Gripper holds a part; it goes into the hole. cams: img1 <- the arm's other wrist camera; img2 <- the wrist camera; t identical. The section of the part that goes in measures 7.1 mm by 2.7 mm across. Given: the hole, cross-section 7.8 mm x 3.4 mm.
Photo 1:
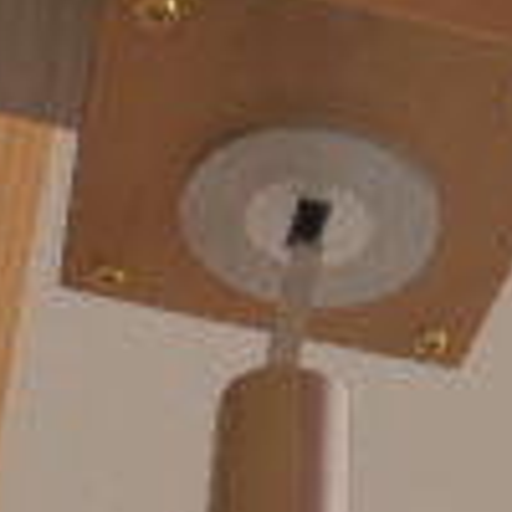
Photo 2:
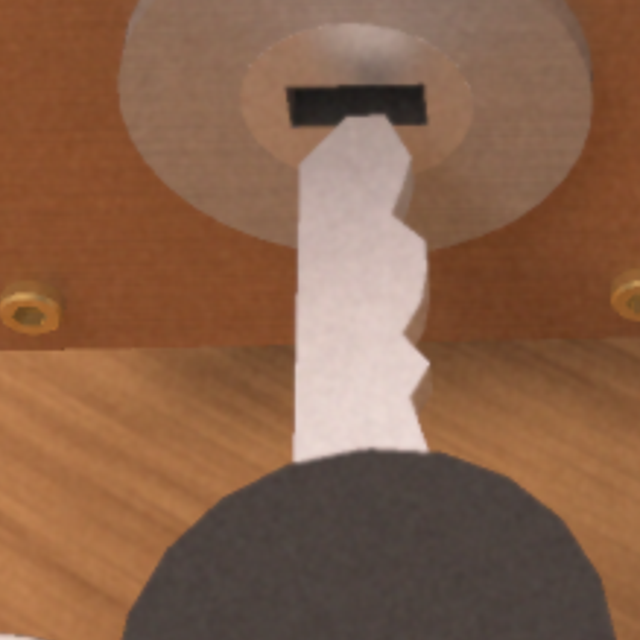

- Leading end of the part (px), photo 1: (306, 246)
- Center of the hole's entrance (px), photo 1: (307, 225)
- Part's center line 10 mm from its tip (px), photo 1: (289, 324)
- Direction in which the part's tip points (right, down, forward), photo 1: [0.12, -0.68, 0.72]
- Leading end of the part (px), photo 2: (367, 131)
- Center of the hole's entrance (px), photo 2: (357, 105)
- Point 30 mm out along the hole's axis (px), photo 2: (313, 572)
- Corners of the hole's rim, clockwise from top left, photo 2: (284, 85), (424, 83), (428, 124), (291, 127)
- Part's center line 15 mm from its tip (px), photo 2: (368, 362)
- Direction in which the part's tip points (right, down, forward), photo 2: [-0.09, -0.73, 0.68]
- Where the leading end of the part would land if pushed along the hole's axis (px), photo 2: (370, 101)
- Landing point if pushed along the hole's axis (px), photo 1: (308, 230)
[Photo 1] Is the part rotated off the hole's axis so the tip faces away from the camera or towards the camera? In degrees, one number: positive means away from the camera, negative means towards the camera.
-3
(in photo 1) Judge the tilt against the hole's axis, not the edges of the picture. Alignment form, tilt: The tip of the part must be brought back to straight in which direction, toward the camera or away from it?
The tip must be brought back 3° away from the camera.
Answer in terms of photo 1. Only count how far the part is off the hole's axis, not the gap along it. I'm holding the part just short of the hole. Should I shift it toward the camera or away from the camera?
I should shift it toward the camera.
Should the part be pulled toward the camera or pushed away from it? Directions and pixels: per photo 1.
pulled
